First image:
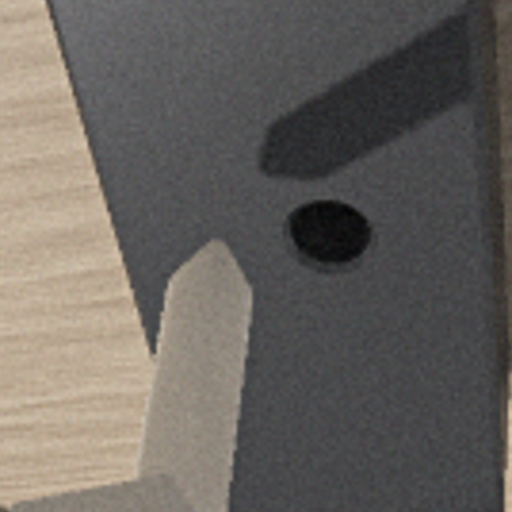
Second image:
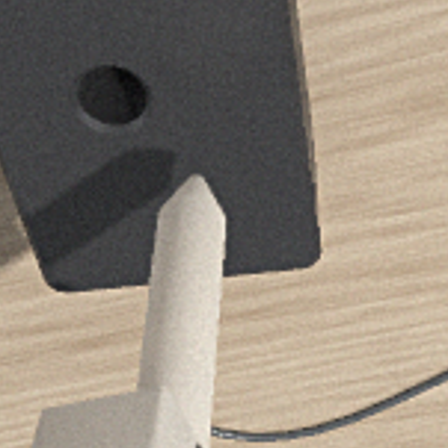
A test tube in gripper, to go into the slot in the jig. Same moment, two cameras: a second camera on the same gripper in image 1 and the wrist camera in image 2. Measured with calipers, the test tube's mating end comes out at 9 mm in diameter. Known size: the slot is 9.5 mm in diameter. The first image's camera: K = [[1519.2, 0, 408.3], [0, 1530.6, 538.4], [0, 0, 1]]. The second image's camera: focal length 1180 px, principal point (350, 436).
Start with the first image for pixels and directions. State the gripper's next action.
Swing the test tube's rear end 2° to the left and 4° away from the viewer, pivoting on its tip. Shift the test tube 12.2 mm to the right and 4.3 mm away from the viewer. Then push it straight in.
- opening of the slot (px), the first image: (329, 238)
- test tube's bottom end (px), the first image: (217, 248)
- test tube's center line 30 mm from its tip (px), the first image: (187, 442)
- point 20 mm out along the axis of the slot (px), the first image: (312, 361)
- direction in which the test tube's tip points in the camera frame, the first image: [0.01, -0.74, 0.67]
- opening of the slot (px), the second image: (112, 100)
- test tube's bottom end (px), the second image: (196, 181)
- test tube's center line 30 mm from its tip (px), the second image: (179, 346)
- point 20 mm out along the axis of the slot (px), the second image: (101, 190)
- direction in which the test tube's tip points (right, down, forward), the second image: [-0.01, -0.80, 0.59]
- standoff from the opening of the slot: 10.1 mm
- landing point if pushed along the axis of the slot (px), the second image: (197, 137)
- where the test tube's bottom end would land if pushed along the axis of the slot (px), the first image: (229, 188)
